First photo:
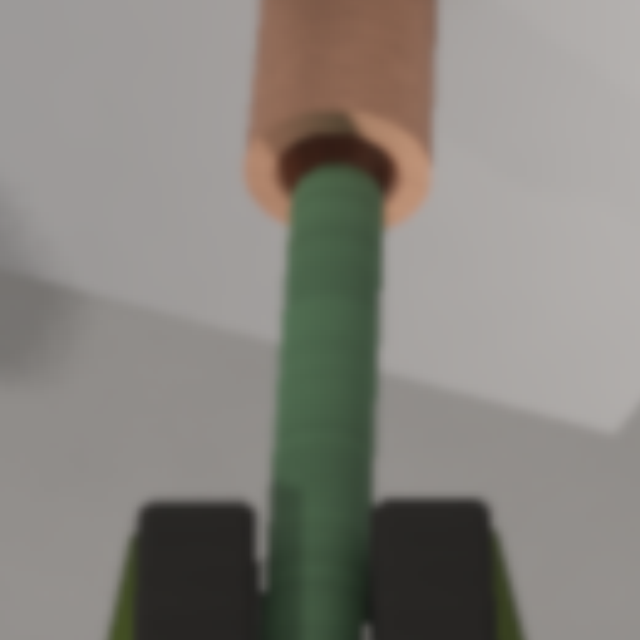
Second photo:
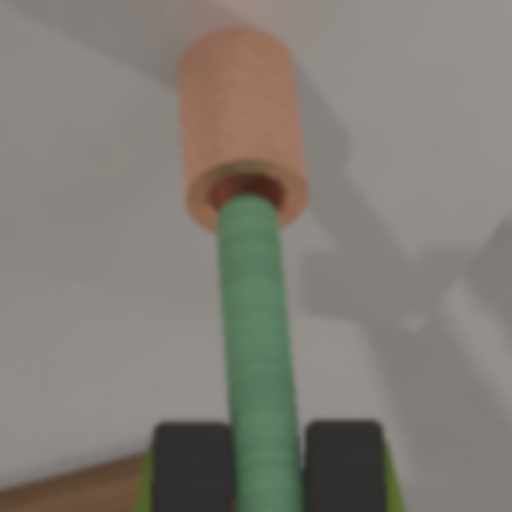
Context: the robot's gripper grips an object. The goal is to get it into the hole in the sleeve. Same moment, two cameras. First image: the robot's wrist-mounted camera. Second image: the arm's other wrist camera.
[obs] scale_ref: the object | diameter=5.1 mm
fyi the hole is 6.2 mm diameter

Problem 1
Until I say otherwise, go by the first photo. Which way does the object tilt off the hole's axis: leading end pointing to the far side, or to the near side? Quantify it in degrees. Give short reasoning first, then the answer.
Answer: Leading end at (339, 176)
20 mm back along its center line: (321, 496)
If it were straight, that would be at (318, 487)
The difference has a component of 8.8 px to the far side
At about 11.56 px/mm, that's 8.8 / 11.56 = 0.8 mm
Its tail end leans asin(0.8 / 20) = 2° that way, so its leading end points to the near side
So: Near side, 2°

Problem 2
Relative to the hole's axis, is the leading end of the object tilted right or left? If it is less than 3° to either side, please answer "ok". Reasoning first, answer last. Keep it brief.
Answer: Leading end at (339, 176)
20 mm back along its center line: (321, 496)
If it were straight, that would be at (318, 487)
The difference has a component of 3.5 px right
At about 20.51 px/mm, that's 3.5 / 20.51 = 0.2 mm
Its tail end leans asin(0.2 / 20) = 1° that way, so its leading end points left
So: ok

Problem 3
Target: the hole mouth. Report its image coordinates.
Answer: (337, 176)

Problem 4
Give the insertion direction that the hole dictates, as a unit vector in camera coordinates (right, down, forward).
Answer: [0.06, -0.85, 0.53]

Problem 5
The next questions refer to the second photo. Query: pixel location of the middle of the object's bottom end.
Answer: (245, 202)

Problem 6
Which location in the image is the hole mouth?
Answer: (247, 199)

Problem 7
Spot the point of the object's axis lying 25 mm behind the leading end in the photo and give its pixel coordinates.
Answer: (267, 464)

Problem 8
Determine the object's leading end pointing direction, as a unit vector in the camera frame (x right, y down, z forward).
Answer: [-0.06, -0.85, 0.52]

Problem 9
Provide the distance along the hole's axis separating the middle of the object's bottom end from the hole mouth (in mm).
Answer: 0.2 mm

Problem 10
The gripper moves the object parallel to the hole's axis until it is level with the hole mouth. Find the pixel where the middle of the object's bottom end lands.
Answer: (245, 201)

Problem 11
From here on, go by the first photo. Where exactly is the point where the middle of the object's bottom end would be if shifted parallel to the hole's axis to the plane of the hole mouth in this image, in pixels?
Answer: (339, 174)

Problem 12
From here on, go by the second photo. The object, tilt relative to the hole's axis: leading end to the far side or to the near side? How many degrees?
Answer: Far side, 2°

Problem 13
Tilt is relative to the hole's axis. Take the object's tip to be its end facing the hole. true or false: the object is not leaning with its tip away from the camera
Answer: false
